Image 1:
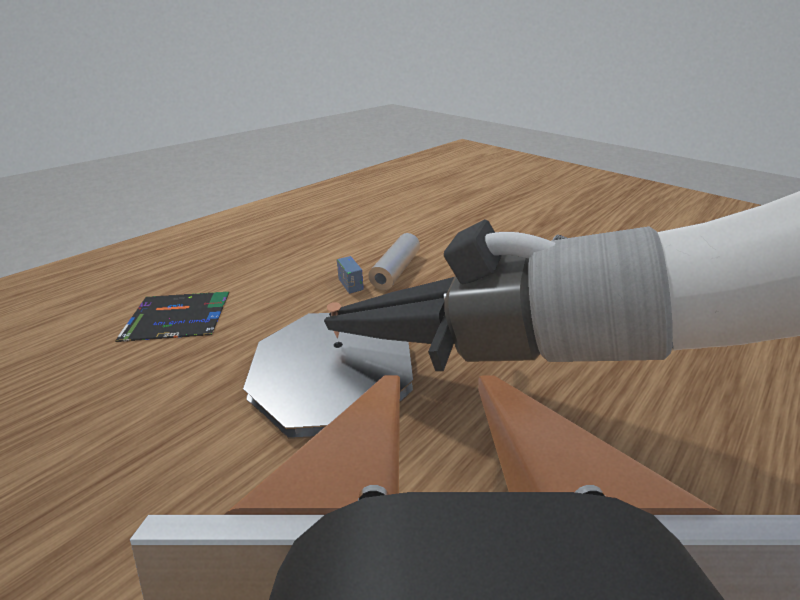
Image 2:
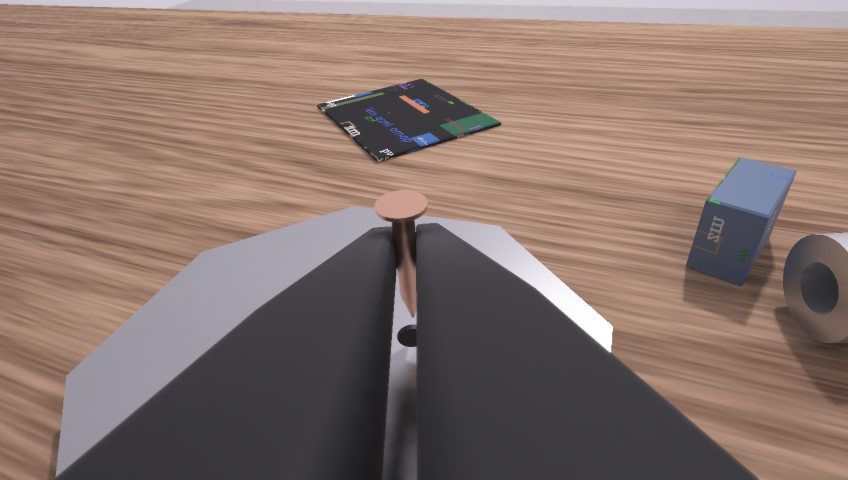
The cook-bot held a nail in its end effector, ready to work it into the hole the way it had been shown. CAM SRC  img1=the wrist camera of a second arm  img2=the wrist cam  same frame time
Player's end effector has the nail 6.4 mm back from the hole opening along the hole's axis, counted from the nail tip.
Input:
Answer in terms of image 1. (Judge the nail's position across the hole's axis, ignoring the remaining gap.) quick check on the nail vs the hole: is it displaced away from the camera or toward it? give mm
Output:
away from the camera, 0.6 mm
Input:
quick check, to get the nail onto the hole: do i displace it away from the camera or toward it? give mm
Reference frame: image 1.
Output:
toward the camera, 0.6 mm
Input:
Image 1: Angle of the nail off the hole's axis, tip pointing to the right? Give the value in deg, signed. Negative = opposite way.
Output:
0
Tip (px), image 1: (337, 338)
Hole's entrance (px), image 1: (338, 344)
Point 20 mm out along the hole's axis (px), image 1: (335, 326)
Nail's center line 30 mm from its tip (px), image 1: (334, 309)
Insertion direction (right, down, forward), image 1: [0.00, 0.83, 0.56]
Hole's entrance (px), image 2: (412, 335)
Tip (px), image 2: (413, 316)
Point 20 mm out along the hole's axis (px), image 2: (405, 274)
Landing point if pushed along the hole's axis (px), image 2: (415, 334)
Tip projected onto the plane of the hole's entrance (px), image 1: (338, 344)
